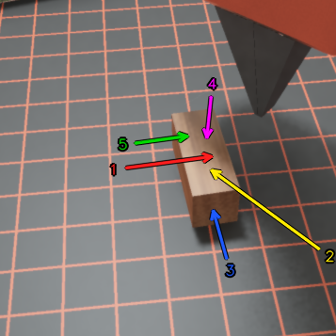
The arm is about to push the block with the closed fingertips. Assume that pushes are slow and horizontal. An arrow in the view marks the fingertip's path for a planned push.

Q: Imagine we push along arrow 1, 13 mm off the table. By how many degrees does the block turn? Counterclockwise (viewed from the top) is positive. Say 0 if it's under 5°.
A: -39
